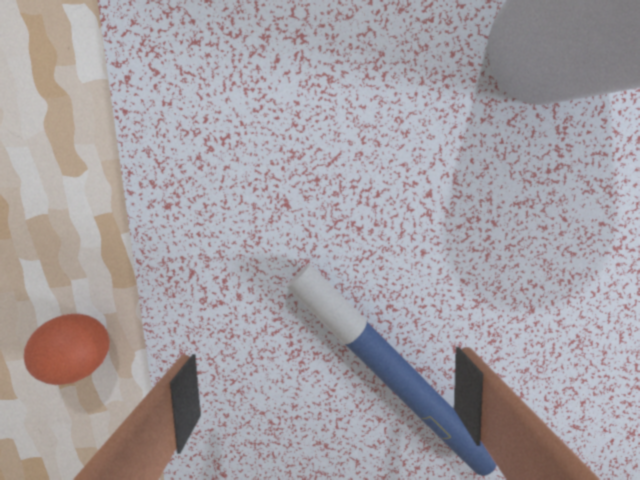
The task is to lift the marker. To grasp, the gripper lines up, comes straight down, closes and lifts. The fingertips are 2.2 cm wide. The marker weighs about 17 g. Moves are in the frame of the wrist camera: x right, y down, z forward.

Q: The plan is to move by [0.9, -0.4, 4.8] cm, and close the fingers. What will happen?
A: It slips out as the fingers close.

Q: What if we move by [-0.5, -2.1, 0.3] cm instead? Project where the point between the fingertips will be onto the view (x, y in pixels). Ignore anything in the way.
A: [310, 317]

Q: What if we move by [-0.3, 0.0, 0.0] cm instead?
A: [315, 381]
